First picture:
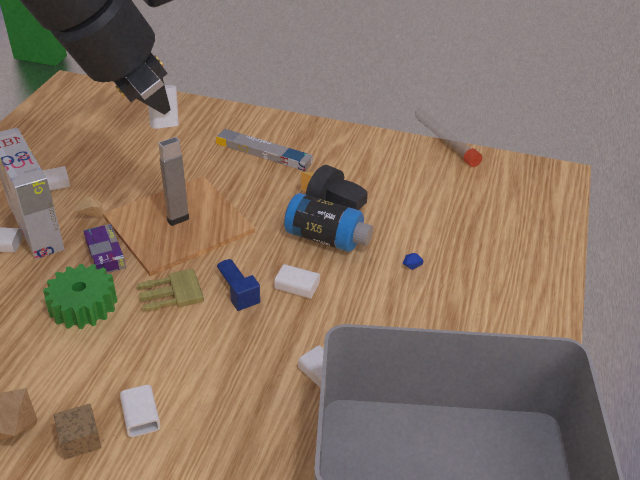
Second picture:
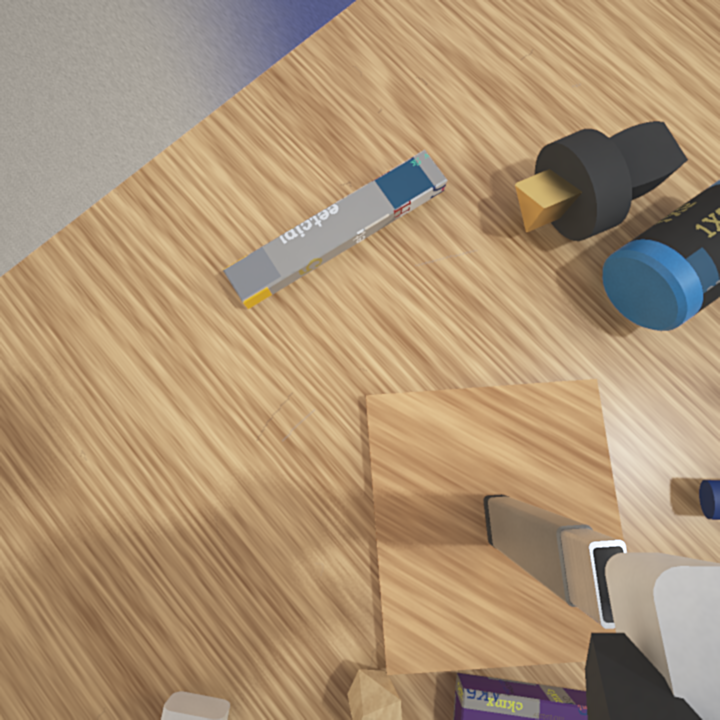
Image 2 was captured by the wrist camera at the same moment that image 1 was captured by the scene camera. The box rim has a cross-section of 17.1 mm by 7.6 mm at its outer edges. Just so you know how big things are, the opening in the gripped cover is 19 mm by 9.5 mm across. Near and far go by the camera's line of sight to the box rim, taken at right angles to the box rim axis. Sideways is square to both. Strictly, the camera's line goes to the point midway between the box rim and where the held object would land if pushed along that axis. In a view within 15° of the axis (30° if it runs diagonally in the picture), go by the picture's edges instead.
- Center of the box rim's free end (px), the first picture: [169, 141]
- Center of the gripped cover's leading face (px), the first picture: [164, 125]
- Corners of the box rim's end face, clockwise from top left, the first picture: [157, 142], [175, 136], [180, 140], [161, 146]
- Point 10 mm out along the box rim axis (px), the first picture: [167, 131]
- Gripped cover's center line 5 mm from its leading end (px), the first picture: [164, 119]
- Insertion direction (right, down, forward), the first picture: [-0.03, 0.76, 0.65]
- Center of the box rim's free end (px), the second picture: [613, 583]
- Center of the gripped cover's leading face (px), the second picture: [654, 621]
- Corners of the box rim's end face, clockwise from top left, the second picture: [588, 542], [624, 540], [638, 626], [601, 629]
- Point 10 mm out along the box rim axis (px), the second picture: [641, 599]
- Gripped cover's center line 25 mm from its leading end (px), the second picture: [709, 657]
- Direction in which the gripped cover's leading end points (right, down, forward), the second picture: [0.30, 0.32, 0.90]
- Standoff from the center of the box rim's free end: 15.6 mm
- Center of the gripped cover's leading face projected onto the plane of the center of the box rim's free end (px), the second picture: [608, 593]
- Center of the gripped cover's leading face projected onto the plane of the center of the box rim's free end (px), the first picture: [166, 141]

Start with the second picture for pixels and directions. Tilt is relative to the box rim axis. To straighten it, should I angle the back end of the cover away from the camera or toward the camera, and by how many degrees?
Away from the camera, 18.8 degrees

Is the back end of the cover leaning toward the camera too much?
Yes

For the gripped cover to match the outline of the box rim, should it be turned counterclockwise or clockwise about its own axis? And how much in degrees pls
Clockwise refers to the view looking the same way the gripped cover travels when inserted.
Counterclockwise, 1.6 deg

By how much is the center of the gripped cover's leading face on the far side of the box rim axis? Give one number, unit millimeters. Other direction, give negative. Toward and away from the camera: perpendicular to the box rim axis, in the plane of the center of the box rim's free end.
0.0

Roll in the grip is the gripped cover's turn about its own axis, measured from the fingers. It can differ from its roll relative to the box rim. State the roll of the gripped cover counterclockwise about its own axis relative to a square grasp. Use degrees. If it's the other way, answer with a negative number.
0.9

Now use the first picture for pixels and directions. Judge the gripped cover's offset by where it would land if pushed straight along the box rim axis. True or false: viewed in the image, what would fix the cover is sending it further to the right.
True

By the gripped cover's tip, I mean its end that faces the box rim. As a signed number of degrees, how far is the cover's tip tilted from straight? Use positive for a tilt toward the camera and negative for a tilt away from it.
+18.6°

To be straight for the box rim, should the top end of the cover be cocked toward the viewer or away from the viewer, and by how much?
Toward the viewer, 18.6°
